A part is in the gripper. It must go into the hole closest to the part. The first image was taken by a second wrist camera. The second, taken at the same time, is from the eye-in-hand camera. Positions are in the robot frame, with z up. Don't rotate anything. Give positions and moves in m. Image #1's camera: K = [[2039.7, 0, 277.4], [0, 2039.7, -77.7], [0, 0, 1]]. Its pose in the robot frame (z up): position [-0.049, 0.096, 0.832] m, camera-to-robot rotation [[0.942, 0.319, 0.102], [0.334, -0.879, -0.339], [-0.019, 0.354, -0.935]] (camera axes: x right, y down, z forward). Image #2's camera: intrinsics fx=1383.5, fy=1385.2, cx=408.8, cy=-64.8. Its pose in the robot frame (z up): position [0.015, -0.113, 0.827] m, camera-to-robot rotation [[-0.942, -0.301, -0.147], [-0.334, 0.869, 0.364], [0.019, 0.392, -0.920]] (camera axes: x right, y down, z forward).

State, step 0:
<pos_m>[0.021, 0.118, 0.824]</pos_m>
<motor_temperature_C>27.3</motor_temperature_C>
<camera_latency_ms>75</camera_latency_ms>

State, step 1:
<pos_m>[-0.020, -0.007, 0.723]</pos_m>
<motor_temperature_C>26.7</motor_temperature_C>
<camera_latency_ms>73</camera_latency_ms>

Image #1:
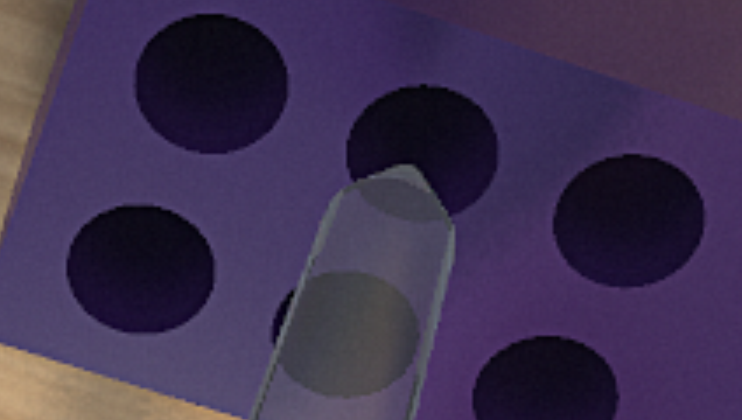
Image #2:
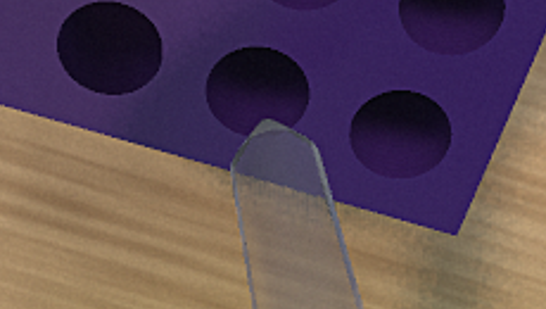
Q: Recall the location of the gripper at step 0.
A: [0.021, 0.118, 0.824]

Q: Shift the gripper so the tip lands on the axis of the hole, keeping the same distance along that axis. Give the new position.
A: [-0.017, -0.008, 0.723]
